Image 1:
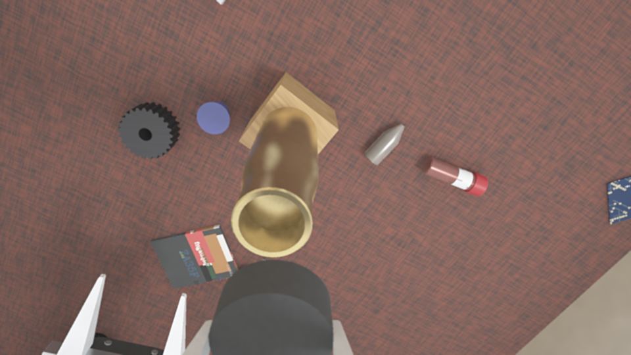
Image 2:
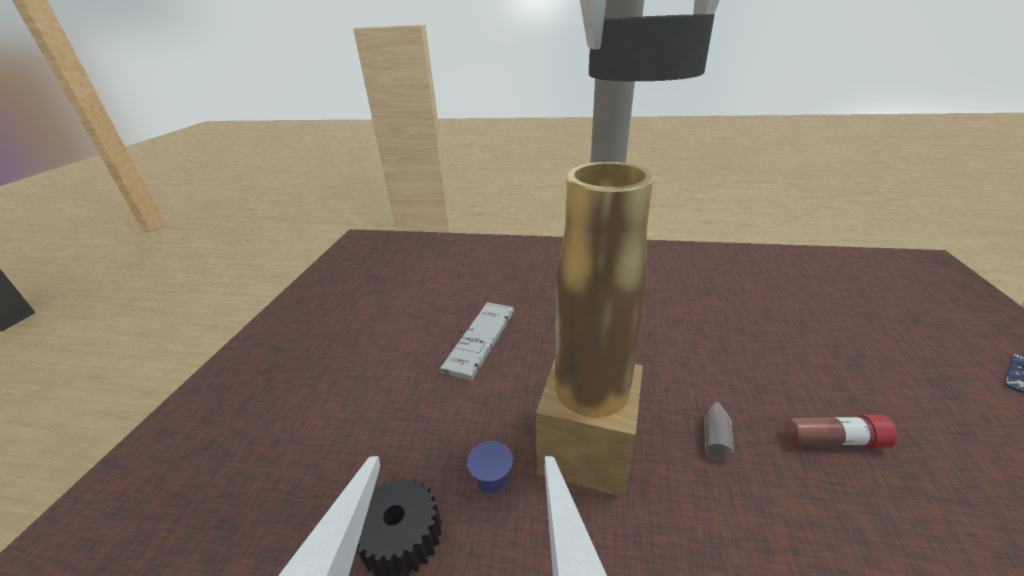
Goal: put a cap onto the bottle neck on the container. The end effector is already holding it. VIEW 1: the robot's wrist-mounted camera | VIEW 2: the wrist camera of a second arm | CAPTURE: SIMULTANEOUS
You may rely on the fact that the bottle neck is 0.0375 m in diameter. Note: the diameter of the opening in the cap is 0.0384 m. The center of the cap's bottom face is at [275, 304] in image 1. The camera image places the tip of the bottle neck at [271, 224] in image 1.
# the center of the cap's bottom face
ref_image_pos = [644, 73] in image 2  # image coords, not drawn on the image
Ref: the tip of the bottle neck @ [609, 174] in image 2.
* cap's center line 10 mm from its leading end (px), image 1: [273, 325]
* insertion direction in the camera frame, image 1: [-0.01, -0.41, 0.91]
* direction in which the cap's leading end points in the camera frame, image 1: [-0.01, -0.40, 0.92]
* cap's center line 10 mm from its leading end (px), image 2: [648, 42]
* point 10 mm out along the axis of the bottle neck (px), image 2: [611, 151]
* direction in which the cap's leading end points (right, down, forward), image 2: [0.05, 0.84, 0.54]
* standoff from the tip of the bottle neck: 0.040 m
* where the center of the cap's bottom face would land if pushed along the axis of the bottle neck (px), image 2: [632, 179]
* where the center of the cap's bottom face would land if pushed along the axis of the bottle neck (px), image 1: [283, 243]
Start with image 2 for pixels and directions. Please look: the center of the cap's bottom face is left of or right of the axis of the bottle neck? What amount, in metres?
0.010 m right
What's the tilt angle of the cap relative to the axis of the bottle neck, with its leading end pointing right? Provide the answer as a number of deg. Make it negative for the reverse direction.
0
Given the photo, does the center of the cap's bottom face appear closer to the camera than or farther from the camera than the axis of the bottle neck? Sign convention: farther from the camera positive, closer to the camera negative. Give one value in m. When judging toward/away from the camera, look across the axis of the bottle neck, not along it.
-0.006
